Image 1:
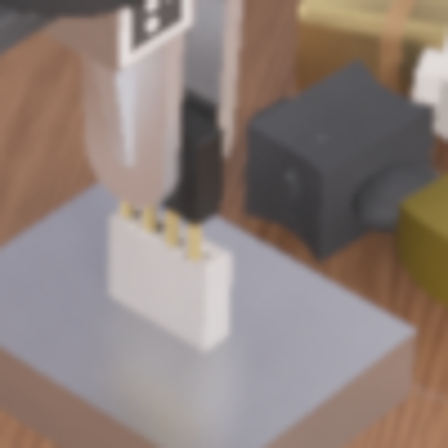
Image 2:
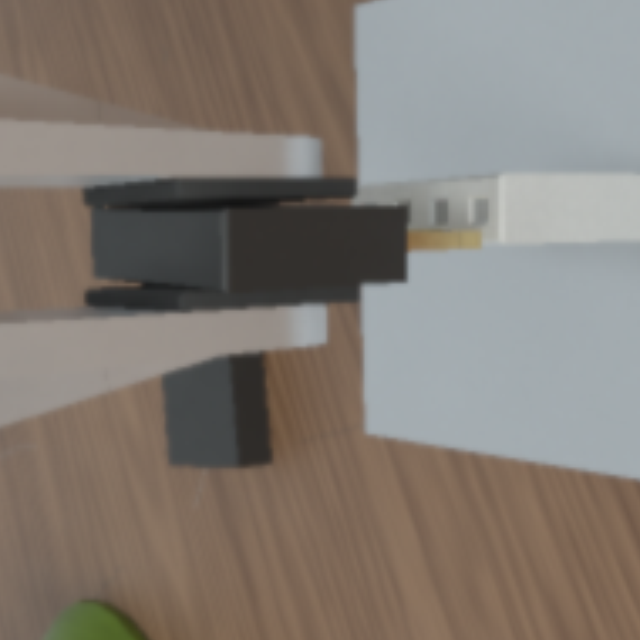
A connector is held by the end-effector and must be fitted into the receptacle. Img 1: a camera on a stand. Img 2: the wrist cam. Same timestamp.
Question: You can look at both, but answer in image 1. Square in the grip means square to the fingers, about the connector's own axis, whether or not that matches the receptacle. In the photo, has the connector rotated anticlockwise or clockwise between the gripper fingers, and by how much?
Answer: It has rotated 2.5° clockwise between the fingers.
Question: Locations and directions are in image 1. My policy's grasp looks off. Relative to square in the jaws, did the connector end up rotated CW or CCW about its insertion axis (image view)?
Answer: CW
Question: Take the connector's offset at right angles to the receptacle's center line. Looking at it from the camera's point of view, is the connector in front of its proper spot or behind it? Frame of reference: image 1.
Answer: front
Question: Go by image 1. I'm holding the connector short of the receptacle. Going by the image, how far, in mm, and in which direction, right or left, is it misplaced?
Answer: 1.5 mm, left
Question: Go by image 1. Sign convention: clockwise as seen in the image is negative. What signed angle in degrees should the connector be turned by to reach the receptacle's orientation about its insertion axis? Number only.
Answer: 2.5
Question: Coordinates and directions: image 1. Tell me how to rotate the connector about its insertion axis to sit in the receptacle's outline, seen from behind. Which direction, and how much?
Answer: Counterclockwise, 2.5 degrees
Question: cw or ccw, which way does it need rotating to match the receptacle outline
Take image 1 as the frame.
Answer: ccw
